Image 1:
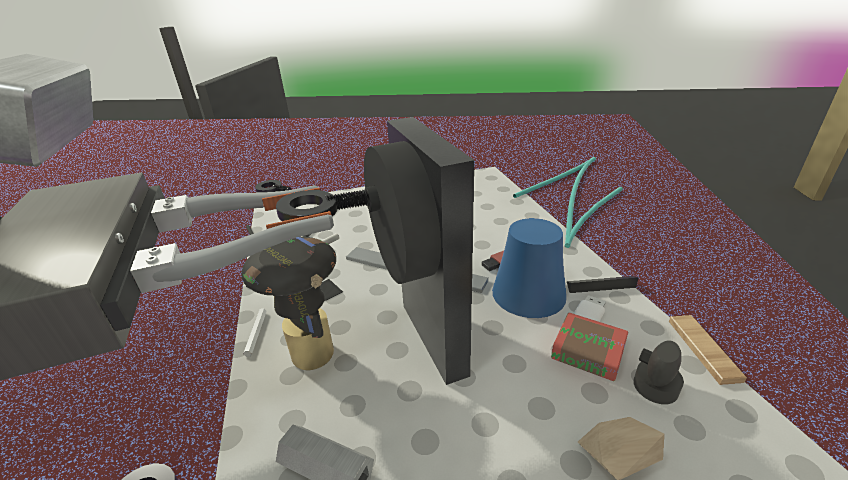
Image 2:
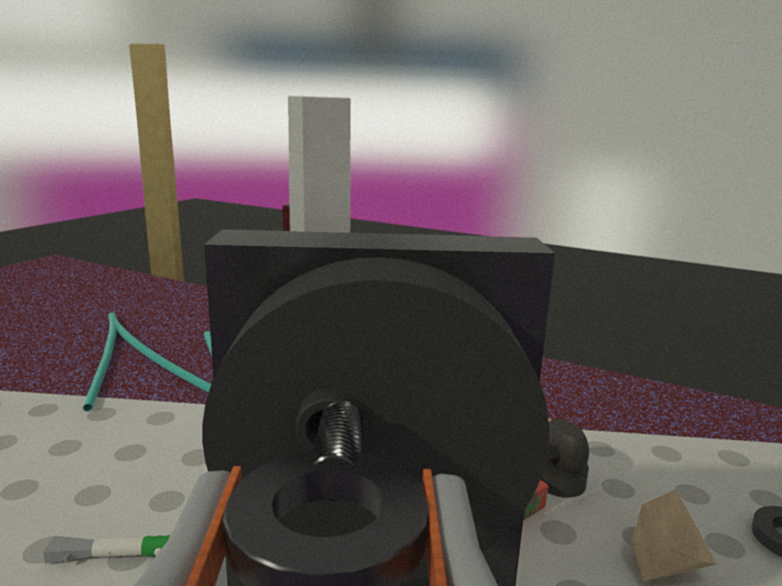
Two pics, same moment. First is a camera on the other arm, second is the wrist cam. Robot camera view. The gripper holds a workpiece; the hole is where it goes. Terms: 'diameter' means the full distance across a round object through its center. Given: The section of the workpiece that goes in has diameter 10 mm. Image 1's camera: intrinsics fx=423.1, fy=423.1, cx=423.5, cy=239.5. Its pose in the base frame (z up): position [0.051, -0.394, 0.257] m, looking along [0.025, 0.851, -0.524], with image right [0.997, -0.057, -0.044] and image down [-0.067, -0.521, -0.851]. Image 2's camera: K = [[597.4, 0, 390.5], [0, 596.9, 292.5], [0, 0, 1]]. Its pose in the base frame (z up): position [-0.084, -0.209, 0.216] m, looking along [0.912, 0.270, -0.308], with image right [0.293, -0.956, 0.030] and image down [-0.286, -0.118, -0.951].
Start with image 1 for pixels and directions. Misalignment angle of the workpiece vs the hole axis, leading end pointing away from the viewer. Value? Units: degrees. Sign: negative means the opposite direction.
0

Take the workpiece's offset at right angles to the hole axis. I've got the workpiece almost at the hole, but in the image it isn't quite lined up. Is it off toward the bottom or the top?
top

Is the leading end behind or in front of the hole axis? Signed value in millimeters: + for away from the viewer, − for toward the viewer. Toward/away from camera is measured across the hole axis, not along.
-4.4

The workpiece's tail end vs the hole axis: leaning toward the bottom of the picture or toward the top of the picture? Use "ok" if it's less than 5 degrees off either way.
ok

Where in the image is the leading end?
(366, 197)

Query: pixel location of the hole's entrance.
(367, 199)

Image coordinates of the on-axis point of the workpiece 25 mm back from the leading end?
(323, 204)

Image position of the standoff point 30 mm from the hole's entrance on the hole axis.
(317, 210)

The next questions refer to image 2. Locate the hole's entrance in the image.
(328, 429)

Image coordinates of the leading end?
(343, 420)

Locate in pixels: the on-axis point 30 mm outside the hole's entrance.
(315, 519)

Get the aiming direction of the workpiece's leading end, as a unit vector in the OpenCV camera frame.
[0.00, -0.26, 0.96]

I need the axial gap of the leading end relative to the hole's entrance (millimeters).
1.4

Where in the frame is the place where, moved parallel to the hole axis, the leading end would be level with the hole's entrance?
(343, 417)

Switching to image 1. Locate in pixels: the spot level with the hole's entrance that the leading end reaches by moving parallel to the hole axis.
(368, 197)

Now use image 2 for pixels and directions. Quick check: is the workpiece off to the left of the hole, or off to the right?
It's off to the right.

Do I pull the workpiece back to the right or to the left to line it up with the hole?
left
